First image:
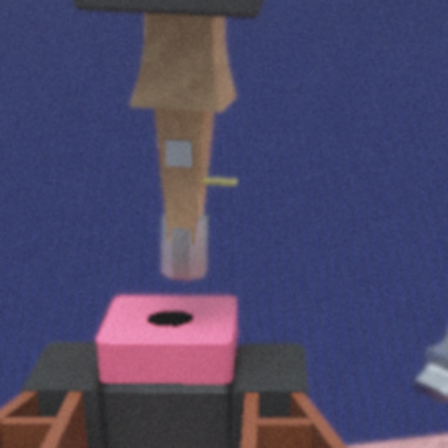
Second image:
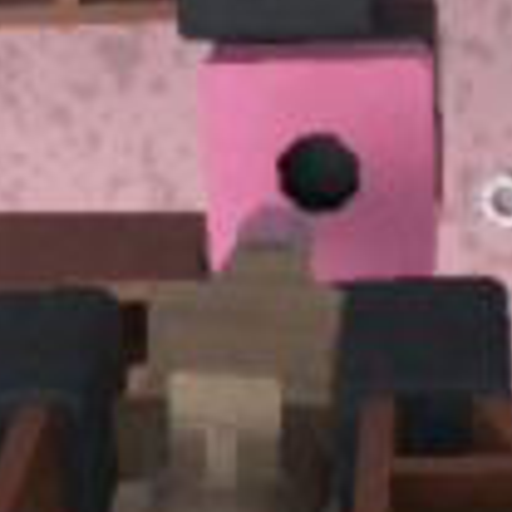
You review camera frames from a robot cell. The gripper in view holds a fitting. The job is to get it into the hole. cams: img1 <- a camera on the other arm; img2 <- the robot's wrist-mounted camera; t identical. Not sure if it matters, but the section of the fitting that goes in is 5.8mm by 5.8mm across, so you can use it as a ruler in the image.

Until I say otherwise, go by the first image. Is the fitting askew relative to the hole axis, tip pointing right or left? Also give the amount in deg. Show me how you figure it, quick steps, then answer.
Tip at (184, 273)
30 mm back along its center line: (186, 40)
If it were straight, that would be at (174, 40)
The difference has a component of 11.4 px right
At about 8.1 px/mm, that's 11.4 / 8.1 = 1.4 mm
Its rear end leans asin(1.4 / 30) = 3° that way, so its tip points left
Answer: 3° left

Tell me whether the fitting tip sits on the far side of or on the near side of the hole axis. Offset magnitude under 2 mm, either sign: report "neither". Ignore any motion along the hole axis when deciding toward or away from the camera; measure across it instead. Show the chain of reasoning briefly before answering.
The first image: tip at (184, 273), hole at (170, 318)
The second image: tip at (275, 237), hole at (318, 173)
Let g be the gap along the axis, d the offset away from the first image's camera, and s the offset to the right in the first image
s ≈ 2.3 mm
In the first image it looks 6.1 mm out along the axis: 0.93 g + 0.37 d = 6.1
In the second image it looks -1.9 mm across the axis (right is positive): 0.92 d + 0.39 s = -1.9
Solving: g = 7.8 mm, d = -3.0 mm
Answer: Near side

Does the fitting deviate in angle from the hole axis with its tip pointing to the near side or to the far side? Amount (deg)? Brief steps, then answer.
If it were straight, the fitting would be seen about 71° from end-on
It's seen about 73° from end-on
Its rear end leans 73 - 71 = 2° to the far side, so its tip points to the near side
Answer: 2° to the near side

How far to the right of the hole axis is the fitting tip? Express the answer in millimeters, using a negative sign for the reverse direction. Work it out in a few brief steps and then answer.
Tip at (184, 273), hole at (170, 318)
Gap along the axis ≈ 7.8 mm
Pushed straight in, it lands at (186, 326)
Its miss has a component of 16.2 px right
Scale that way ≈ 7.03 px/mm
Offset = 16.2 / 7.03 = 2.3 mm
Answer: 2.3
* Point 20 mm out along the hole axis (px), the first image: (163, 179)
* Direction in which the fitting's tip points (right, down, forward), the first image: [-0.04, 0.90, 0.43]
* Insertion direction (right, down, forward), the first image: [0.00, 0.89, 0.45]
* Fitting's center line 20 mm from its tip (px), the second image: (257, 343)
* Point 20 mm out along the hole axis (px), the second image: (296, 257)
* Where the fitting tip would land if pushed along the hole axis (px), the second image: (285, 205)
